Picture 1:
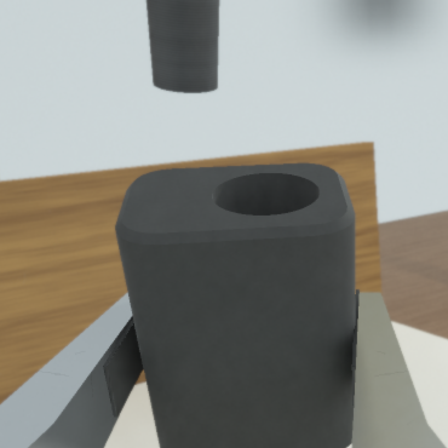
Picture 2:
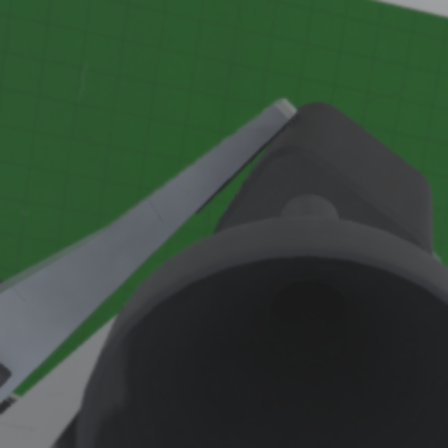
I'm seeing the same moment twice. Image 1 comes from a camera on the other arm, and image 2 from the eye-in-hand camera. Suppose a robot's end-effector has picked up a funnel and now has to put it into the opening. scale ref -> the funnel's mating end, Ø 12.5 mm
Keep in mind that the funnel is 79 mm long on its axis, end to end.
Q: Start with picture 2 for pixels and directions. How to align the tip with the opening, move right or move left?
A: Right
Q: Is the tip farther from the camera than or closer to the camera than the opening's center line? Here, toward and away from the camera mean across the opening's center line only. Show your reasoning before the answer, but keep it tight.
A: Picture 2: tip at (309,222), opening at (344,267)
Picture 1: tip at (185,85), opening at (266,192)
Let g be the gap along the axis, d the offset away from picture 2's camera, and s the offset to the right in picture 2
s ≈ -8.0 mm
In picture 2 it looks -5.9 mm out along the axis: 0.32 g + 0.94 d + 0.06 s = -5.9
In picture 1 it looks 17.3 mm out along the axis: 0.92 g - 0.36 d + 0.14 s = 17.3
Solving: g = 15.7 mm, d = -11.1 mm
=> Closer
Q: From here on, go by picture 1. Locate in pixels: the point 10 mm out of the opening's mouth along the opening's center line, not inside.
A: (261,132)
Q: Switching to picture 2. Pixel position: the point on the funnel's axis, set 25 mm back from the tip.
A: (309,274)
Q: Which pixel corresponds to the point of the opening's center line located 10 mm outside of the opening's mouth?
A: (340,284)
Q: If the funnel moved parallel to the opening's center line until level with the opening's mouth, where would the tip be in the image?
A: (318,199)
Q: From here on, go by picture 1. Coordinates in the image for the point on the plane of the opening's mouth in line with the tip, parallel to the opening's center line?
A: (197,178)
